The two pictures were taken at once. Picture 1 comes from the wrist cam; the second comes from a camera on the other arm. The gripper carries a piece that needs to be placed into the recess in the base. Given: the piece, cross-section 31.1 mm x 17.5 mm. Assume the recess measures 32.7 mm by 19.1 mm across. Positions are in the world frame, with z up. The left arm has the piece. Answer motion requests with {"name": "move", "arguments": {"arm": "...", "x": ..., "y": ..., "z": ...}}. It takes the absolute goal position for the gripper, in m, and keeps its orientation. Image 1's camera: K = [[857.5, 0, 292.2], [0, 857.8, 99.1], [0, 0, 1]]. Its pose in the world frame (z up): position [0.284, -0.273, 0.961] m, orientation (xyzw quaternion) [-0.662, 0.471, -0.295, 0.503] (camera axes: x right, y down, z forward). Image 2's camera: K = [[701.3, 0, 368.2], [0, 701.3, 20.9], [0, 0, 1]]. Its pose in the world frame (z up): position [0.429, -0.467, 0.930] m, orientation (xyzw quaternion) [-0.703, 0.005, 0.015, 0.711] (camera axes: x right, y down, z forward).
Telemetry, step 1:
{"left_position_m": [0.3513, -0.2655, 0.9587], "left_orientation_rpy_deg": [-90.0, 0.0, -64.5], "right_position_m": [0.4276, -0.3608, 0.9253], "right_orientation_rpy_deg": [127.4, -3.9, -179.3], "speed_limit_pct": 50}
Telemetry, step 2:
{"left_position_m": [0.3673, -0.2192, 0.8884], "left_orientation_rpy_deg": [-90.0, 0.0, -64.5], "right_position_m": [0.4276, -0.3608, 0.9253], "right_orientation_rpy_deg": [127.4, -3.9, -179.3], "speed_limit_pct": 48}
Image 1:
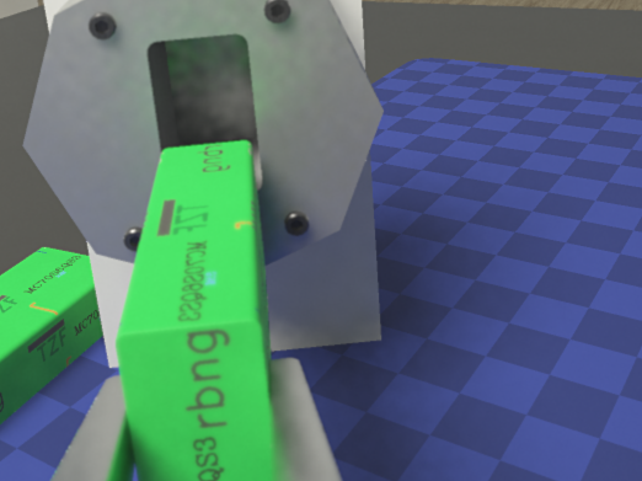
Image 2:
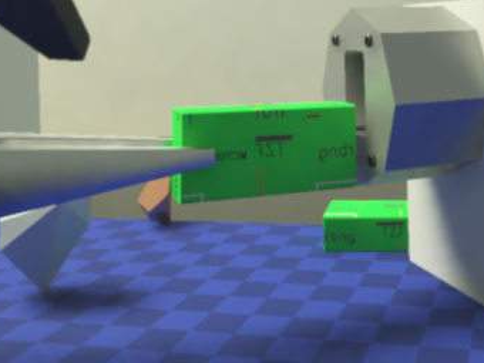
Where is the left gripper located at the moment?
[0.3673, -0.2192, 0.8884]
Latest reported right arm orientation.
[127.4, -3.9, -179.3]
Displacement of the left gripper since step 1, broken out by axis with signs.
[0.0160, 0.0463, -0.0703]
